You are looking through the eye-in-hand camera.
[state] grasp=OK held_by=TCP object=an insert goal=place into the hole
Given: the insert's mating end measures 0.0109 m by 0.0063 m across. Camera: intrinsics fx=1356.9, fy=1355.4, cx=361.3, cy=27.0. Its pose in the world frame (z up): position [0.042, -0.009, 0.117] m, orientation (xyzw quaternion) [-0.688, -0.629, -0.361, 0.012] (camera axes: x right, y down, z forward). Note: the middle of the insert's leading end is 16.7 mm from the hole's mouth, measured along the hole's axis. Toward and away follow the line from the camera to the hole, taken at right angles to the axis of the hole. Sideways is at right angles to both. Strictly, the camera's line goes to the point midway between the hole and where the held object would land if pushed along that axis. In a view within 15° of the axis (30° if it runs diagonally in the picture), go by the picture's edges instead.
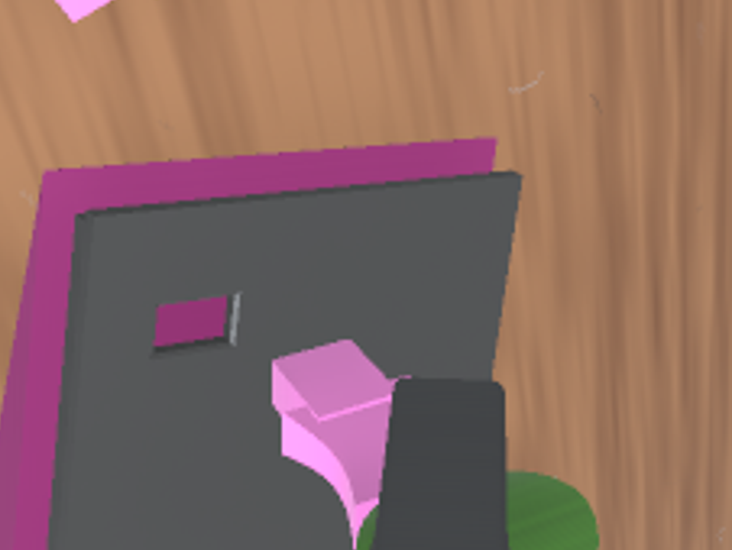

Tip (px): [310, 369]
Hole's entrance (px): [196, 325]
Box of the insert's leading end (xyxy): [272, 339, 346, 400]
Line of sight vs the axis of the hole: 37.6°
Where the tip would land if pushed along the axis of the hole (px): [246, 316]
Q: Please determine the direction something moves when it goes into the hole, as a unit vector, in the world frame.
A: [0.21, -0.05, -0.98]
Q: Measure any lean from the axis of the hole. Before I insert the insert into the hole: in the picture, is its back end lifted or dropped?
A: Dropped
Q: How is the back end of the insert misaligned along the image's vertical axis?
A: Tilted down
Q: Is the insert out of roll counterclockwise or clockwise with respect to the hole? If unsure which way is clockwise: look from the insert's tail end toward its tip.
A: Counterclockwise
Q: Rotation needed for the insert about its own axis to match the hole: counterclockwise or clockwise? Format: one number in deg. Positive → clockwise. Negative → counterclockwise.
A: +9.4
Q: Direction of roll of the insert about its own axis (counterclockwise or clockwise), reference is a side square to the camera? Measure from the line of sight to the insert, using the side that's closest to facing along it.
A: Clockwise
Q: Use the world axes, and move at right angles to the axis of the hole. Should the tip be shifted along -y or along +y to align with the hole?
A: -y
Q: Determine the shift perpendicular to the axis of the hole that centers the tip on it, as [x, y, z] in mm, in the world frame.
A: [-1.4, -7.4, 0.1]
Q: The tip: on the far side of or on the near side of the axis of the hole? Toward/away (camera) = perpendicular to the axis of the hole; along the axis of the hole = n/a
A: Far side
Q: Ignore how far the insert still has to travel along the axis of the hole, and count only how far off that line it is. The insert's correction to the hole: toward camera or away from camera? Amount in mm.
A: Toward camera, 5.4 mm.
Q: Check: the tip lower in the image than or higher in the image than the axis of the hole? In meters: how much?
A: Higher, 0.0052 m
